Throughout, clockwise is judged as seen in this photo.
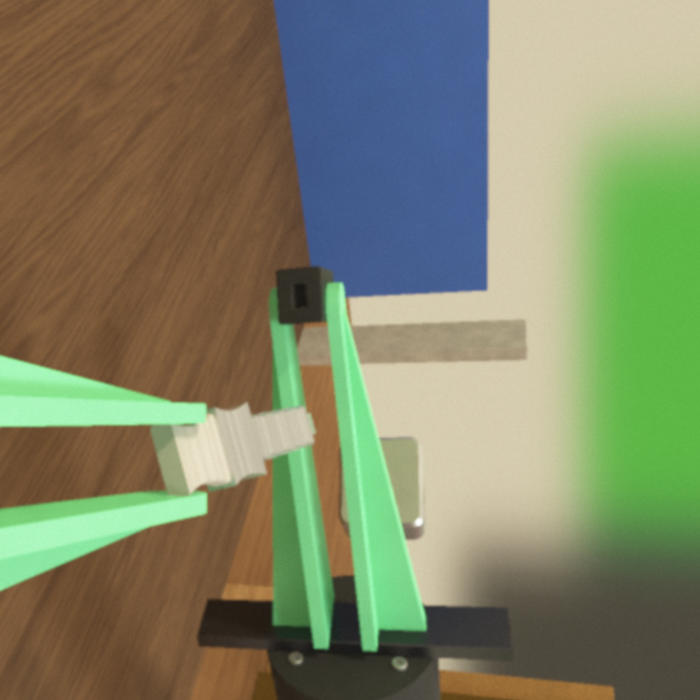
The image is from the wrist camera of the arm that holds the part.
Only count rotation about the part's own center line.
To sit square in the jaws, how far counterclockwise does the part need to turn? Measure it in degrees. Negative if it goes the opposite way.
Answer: -14
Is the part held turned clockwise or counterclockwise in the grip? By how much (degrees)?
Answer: 14° counterclockwise
